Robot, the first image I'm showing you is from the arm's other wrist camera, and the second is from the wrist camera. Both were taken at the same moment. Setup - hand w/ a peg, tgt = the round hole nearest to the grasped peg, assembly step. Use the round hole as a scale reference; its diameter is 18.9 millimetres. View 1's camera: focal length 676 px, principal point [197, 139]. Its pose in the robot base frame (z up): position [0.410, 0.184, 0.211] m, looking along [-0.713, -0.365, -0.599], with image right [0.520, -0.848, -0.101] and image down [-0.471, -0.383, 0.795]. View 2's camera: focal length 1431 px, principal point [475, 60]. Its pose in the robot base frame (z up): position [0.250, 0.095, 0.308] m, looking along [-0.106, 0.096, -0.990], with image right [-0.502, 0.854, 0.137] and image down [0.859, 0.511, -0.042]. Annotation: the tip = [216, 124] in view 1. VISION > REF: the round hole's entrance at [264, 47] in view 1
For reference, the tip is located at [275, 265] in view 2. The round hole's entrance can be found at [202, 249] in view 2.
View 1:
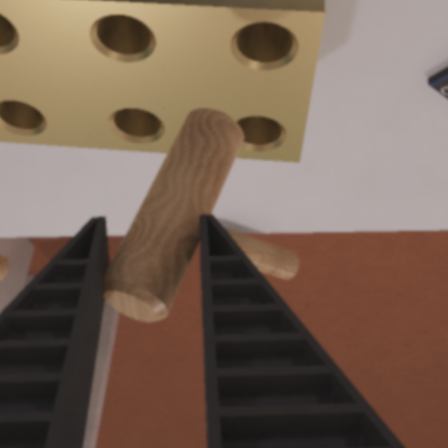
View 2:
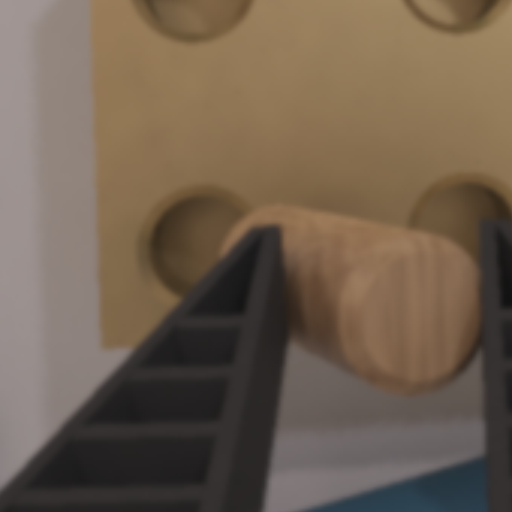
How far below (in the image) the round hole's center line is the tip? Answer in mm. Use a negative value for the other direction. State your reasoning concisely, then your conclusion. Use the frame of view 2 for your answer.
Tip at [275, 265], round hole at [202, 249]
Gap along the axis ≈ 34.3 mm
Pushed straight in, it lands at [276, 246]
Its miss has a component of 2.2 px up in the image
Scale that way ≈ 5.7 px/mm
Offset = 2.2 / 5.7 = 0.4 mm
So: -0.4

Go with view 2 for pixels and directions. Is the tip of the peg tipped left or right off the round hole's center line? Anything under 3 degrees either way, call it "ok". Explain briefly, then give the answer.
Tip at [275, 265]
50 mm back along its center line: [384, 303]
If it were straight, that would be at [275, 306]
The difference has a component of 110.2 px right
At about 8.3 px/mm, that's 110.2 / 8.3 = 13.3 mm
Its back end leans asin(13.3 / 50) = 15° that way, so its tip points left
So: left
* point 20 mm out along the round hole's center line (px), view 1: [261, 92]
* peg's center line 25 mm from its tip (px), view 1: [186, 189]
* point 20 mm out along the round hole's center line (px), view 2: [195, 260]
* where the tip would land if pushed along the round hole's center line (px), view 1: [225, 44]

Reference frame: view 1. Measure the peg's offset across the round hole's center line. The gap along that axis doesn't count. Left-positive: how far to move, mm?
-12.9 mm
